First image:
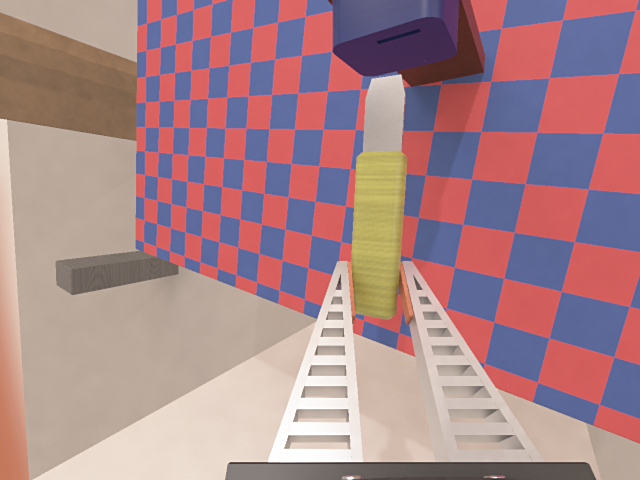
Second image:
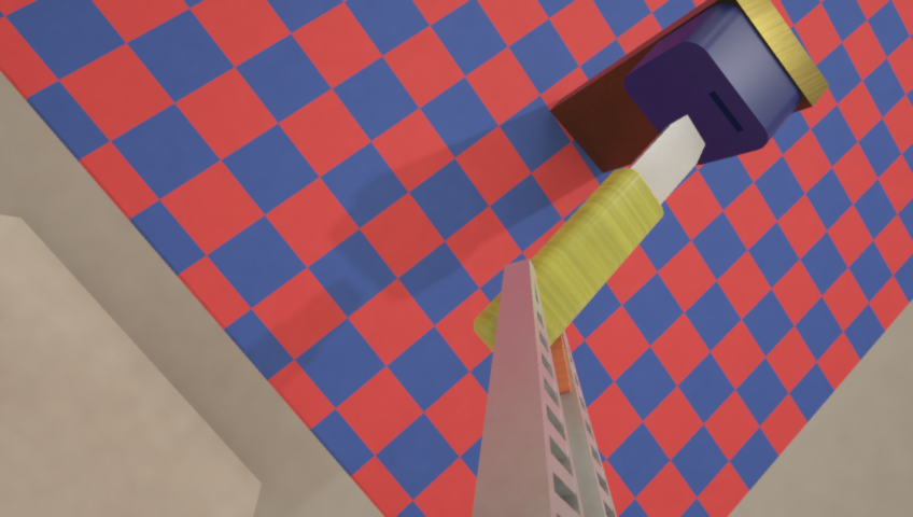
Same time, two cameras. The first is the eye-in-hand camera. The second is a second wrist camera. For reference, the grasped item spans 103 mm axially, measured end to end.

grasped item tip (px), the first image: (386, 77)
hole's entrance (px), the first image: (398, 36)
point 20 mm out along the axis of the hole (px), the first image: (396, 87)
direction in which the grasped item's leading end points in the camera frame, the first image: [0.04, -0.99, -0.10]
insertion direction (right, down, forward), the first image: [0.00, -0.99, -0.11]
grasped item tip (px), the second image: (695, 129)
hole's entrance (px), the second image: (726, 112)
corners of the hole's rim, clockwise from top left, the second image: (708, 93), (714, 91), (744, 130), (737, 132)
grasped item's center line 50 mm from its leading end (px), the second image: (606, 228)
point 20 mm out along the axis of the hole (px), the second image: (693, 149)
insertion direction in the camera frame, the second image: [0.67, -0.71, 0.21]
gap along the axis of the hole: 15.0 mm
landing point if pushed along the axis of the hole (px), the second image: (719, 101)
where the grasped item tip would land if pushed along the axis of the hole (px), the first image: (387, 39)
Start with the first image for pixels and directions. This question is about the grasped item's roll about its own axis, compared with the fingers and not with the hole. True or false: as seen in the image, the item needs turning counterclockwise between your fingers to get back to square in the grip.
False
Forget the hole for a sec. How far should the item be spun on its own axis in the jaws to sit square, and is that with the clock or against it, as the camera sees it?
27 degrees with the clock
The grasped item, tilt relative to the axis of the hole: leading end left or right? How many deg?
right, 2°
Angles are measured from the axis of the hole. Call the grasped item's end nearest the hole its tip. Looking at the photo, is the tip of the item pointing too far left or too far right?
It's pointing too far right.
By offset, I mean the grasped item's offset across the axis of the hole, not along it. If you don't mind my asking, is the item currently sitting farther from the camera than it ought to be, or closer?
farther
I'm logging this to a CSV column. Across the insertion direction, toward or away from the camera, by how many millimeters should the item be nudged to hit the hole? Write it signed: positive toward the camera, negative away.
1.2
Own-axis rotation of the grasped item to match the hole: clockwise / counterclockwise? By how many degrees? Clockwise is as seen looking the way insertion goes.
counterclockwise, 6°
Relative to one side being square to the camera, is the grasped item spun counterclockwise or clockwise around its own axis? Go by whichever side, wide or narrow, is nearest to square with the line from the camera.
counterclockwise
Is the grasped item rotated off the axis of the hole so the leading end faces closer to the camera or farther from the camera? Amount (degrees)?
farther, 1°
